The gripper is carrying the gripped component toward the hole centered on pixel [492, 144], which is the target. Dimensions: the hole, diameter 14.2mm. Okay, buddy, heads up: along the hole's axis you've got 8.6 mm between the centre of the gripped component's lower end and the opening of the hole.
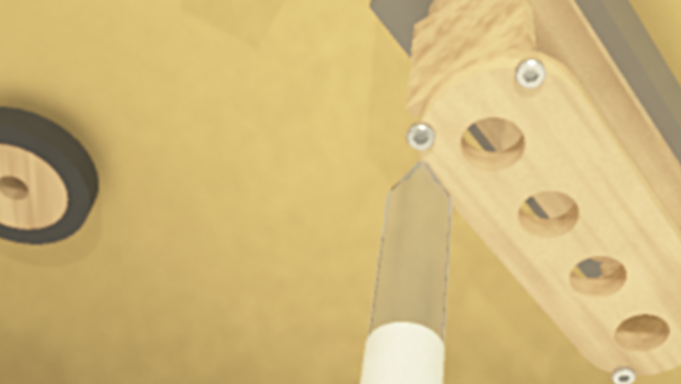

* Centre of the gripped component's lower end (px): (422, 167)
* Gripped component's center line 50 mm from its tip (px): (405, 347)
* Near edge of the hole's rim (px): (494, 117)
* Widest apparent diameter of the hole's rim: 65 px
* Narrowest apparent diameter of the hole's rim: 54 px
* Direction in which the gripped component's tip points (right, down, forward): [0.04, -0.69, 0.72]
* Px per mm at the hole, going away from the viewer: 3.8
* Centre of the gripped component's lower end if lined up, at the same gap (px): (493, 168)
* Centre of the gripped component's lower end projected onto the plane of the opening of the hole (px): (424, 143)

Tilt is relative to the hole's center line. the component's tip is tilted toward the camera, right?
yes

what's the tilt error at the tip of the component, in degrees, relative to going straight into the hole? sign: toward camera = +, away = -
+2°

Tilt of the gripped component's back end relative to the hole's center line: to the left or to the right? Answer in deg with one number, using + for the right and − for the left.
-1
